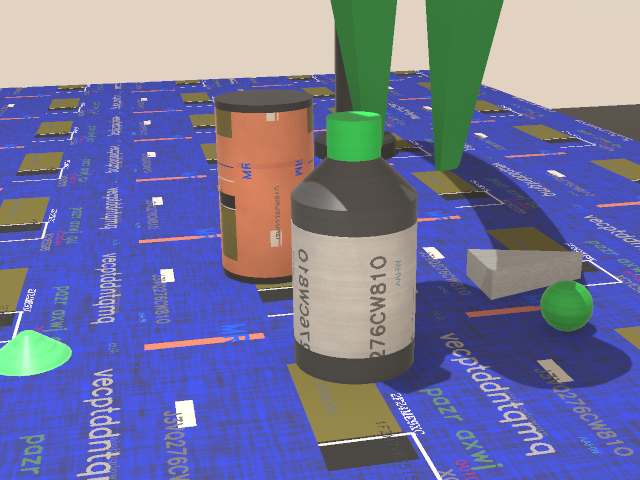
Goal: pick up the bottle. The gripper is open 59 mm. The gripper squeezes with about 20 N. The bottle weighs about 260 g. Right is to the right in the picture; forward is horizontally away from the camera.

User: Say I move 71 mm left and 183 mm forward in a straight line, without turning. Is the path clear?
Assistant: No.
